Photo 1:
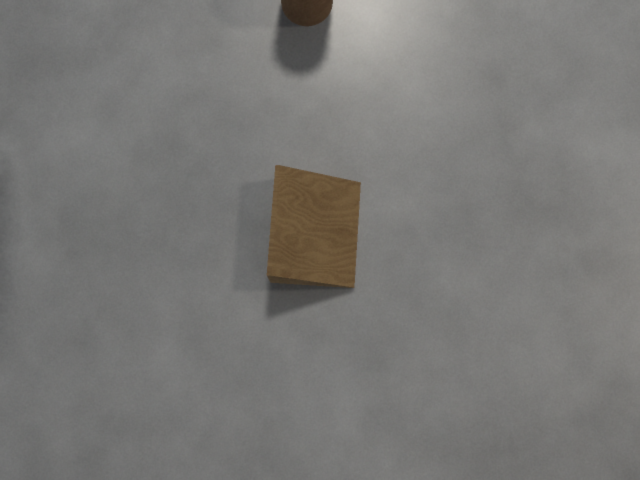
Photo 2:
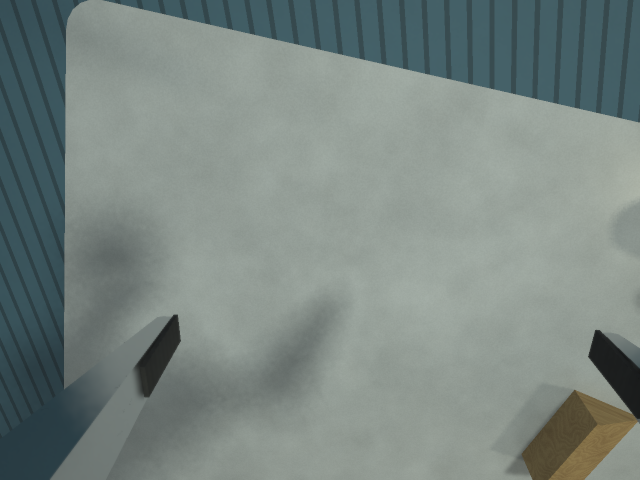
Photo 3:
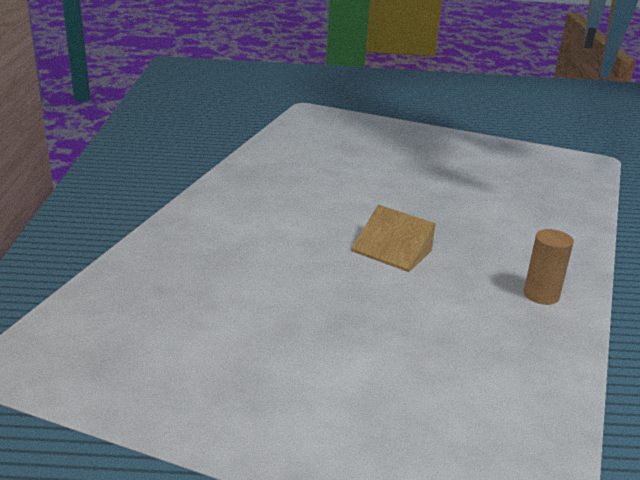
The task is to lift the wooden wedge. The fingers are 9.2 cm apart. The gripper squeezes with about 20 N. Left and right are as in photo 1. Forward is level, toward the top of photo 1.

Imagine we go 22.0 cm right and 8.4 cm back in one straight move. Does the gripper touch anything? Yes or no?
No
